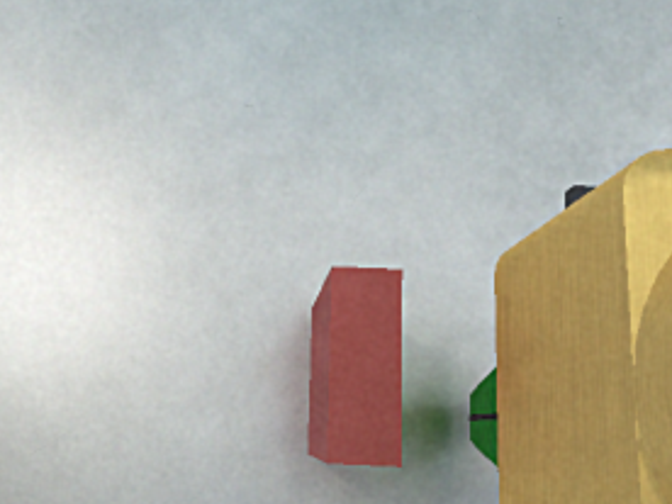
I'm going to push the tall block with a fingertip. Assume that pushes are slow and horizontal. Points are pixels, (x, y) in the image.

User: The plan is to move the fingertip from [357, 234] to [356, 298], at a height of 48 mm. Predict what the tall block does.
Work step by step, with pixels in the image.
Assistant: In the image, it goes mostly down.
The center of mass is at [348, 373]. Projected to the push's height, it's at [355, 369].
The push's line passes through the center of mass.
Pushing down, through the center of mass, slides it with almost no turn.
Answer: It slides along with almost no turn.
